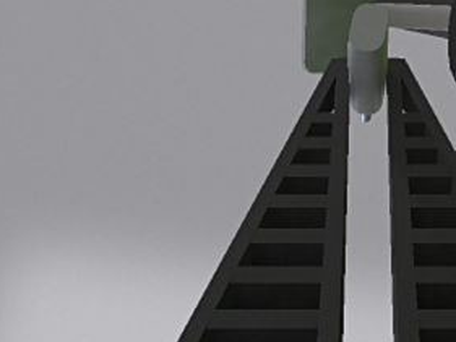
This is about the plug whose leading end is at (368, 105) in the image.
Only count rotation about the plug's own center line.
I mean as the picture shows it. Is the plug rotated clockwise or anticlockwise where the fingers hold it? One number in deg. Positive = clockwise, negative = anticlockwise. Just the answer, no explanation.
+11

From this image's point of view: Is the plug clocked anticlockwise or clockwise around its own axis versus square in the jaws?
clockwise

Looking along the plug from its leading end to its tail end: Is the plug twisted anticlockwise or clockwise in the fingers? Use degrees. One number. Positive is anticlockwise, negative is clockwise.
+11

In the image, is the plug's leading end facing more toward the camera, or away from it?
away

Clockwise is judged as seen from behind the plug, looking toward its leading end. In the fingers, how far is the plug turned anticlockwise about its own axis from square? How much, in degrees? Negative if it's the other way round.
-11
